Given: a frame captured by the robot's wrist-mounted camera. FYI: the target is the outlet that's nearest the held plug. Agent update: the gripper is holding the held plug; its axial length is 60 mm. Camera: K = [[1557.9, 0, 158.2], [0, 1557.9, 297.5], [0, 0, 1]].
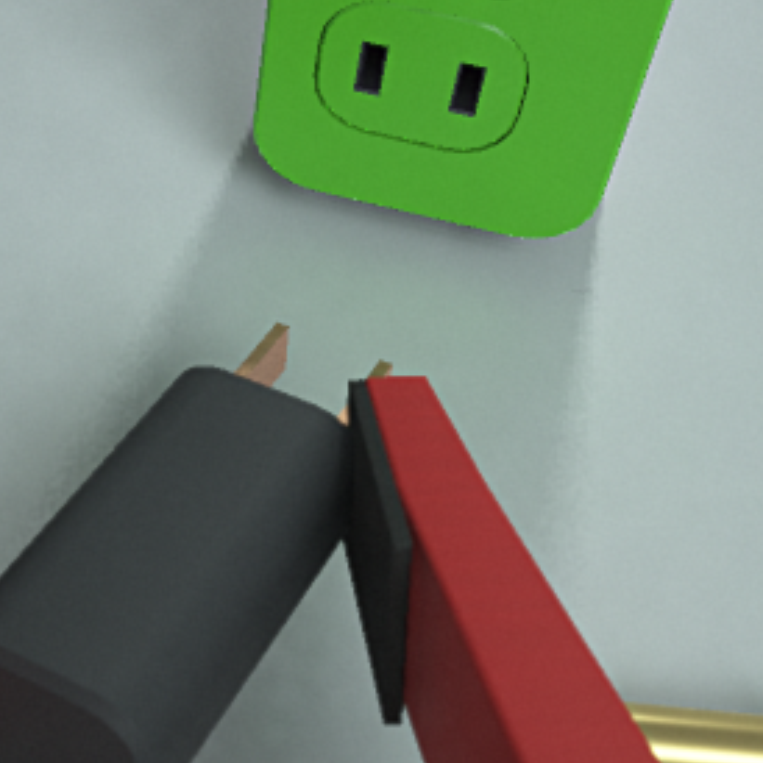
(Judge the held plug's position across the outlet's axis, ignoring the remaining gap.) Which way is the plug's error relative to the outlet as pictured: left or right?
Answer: Left
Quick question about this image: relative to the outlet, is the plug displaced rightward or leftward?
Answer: It's displaced leftward.
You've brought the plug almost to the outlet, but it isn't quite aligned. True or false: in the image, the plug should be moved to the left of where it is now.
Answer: False
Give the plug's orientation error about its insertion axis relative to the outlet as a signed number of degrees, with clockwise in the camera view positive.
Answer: -6°
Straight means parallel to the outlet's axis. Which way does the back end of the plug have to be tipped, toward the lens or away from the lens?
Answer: Away from the lens
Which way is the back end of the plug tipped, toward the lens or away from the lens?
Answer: Toward the lens
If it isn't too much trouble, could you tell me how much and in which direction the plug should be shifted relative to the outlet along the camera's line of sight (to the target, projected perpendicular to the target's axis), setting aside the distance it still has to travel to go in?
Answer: 5 mm toward the camera
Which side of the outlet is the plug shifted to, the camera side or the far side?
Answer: The far side, 5 mm.
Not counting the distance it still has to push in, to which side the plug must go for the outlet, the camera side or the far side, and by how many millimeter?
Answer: To the camera side, 5 mm.
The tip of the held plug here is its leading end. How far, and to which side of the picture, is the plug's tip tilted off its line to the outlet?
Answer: 15° to the right
